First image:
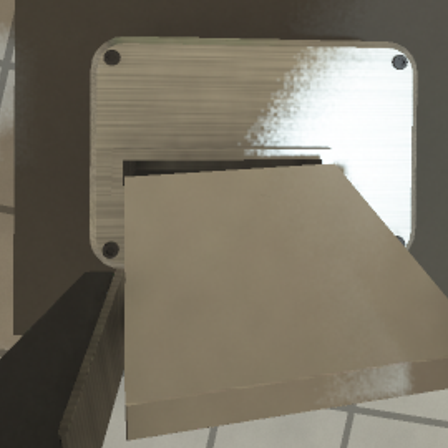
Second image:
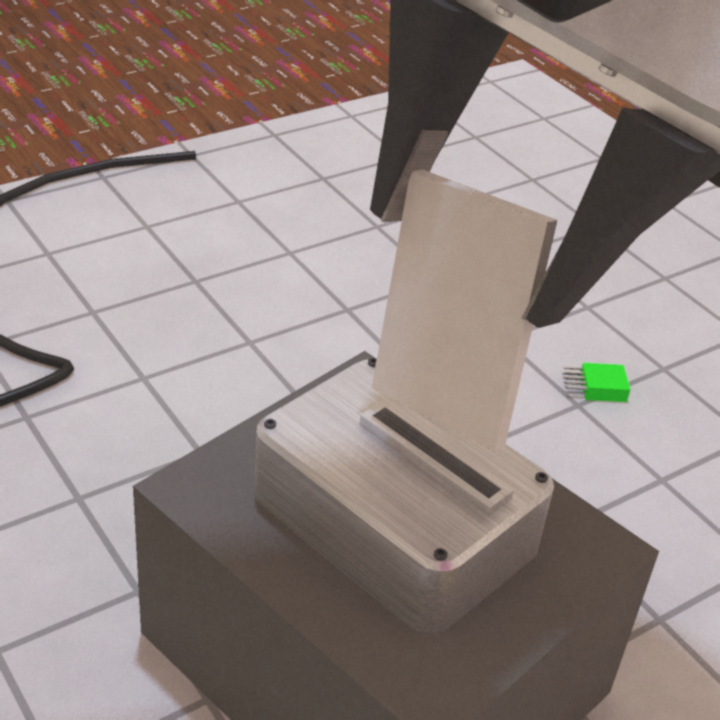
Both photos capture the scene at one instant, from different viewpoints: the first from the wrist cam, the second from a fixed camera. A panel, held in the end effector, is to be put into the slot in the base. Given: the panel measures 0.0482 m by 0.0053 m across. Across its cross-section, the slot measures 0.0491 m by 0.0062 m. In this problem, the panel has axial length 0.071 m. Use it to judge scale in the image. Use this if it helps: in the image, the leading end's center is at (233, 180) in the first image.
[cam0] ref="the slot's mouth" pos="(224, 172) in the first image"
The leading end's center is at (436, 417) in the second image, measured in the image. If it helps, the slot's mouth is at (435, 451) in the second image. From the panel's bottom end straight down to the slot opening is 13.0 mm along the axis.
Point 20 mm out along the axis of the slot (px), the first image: (226, 184)
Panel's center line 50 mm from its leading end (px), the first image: (282, 301)
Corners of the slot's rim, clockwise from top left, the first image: (122, 160), (322, 159), (322, 183), (122, 185)
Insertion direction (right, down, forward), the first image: [-0.13, -0.01, 0.99]
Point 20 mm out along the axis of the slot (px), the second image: (442, 403)
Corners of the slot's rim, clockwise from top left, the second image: (372, 415), (385, 406), (501, 489), (488, 498)
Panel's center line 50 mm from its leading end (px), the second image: (467, 264)
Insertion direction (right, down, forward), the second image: [-0.08, 0.77, 0.63]
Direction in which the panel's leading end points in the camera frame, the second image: [-0.16, 0.90, 0.40]
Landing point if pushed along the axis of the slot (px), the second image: (431, 447)
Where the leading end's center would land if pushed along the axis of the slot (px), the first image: (232, 172)
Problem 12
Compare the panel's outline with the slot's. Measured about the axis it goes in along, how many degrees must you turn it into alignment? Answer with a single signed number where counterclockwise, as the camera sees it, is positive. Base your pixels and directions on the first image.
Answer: -1.6 degrees
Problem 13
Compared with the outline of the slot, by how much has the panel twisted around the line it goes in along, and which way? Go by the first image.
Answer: Anticlockwise, 1.6°.
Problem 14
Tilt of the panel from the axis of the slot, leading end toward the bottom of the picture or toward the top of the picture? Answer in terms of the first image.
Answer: Up
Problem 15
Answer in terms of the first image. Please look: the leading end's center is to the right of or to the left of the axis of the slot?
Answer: Right
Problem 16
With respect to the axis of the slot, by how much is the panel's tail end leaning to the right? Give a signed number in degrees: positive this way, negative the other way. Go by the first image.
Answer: 7.1
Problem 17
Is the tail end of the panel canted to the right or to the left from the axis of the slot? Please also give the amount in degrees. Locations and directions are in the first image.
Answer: Right, 7.1 deg
